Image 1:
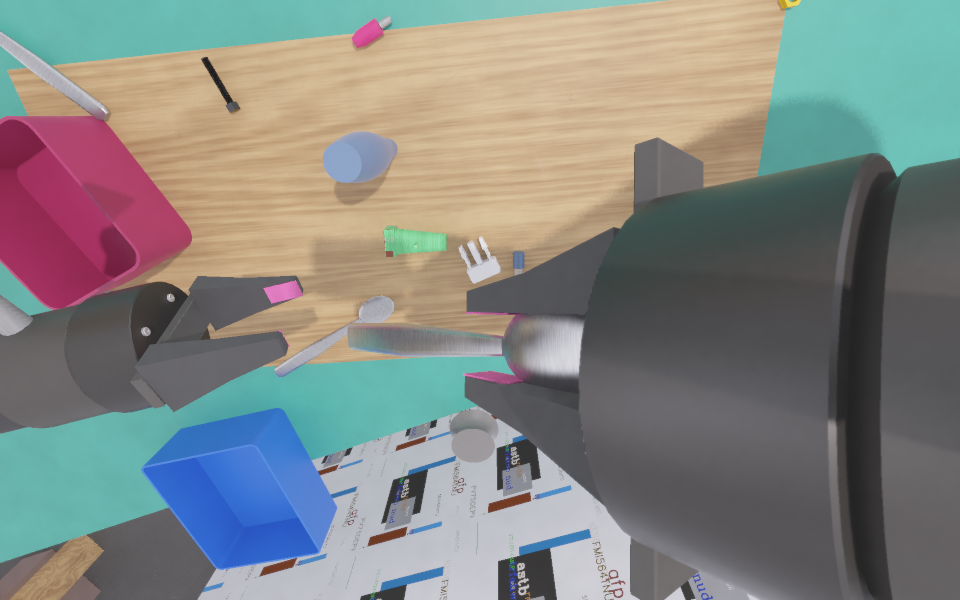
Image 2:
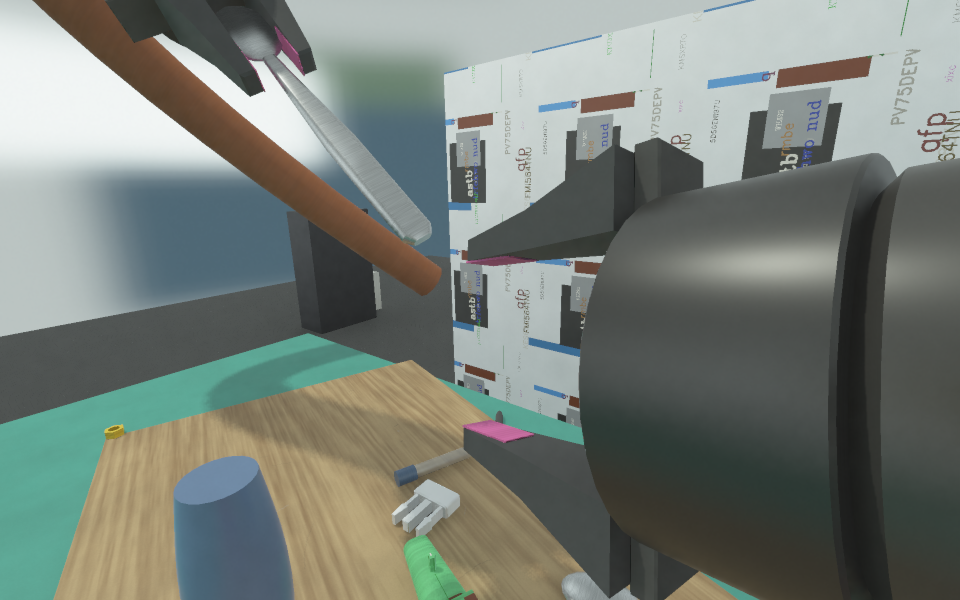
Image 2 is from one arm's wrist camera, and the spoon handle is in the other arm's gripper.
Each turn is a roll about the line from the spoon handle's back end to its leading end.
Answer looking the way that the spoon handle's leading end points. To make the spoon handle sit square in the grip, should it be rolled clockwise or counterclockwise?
Clockwise

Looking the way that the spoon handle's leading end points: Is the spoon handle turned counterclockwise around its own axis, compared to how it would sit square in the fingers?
Yes
